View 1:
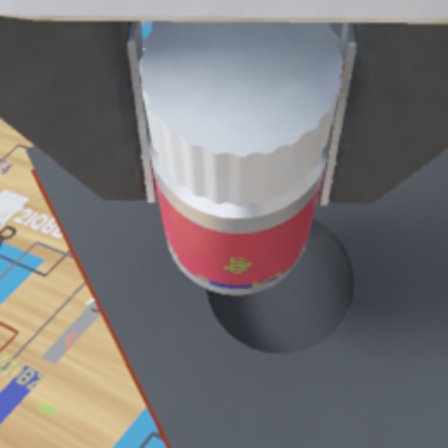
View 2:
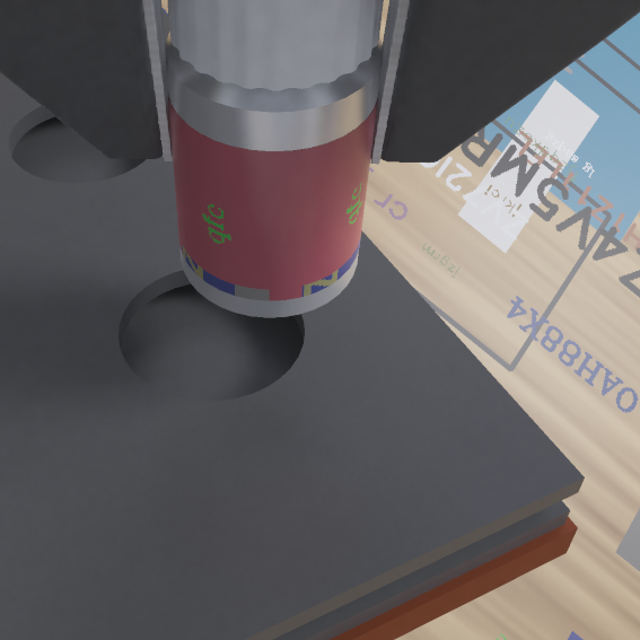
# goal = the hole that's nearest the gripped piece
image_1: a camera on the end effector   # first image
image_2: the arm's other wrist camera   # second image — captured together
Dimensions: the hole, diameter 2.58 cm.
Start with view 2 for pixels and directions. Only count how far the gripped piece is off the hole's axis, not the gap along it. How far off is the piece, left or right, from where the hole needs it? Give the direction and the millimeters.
7.6 mm right
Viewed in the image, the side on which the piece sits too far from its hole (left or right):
Right
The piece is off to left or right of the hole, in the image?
Right
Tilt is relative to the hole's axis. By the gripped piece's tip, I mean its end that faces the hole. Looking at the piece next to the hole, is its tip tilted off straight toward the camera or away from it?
Its tip is tilted off away from the camera.
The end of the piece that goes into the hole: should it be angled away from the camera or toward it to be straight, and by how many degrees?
Toward the camera, 3°
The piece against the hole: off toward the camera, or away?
toward the camera
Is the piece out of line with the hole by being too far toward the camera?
Yes
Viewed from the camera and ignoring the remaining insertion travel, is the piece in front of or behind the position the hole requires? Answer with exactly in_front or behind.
in_front
